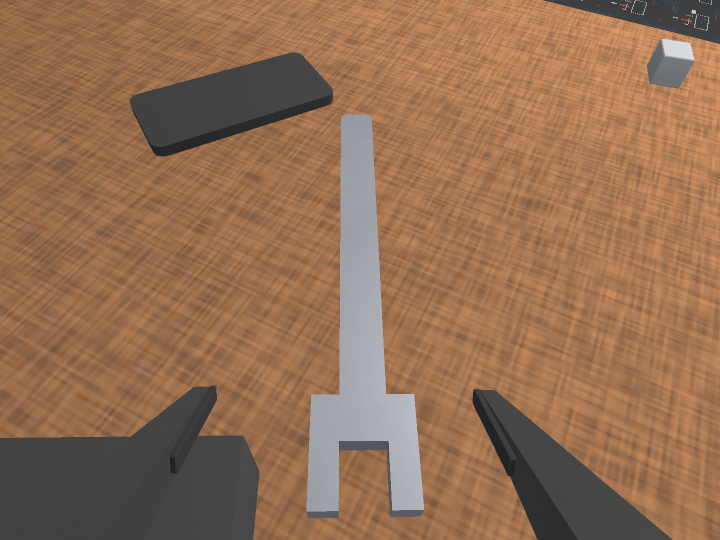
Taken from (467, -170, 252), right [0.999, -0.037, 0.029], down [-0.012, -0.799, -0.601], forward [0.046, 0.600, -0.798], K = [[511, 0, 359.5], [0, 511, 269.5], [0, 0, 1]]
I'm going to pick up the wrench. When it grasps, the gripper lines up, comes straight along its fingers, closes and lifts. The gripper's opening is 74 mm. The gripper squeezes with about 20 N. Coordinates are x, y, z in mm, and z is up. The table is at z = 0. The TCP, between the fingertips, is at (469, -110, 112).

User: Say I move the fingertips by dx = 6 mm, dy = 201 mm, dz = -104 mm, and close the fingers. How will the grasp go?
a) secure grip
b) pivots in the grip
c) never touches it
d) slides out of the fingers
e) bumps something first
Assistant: b
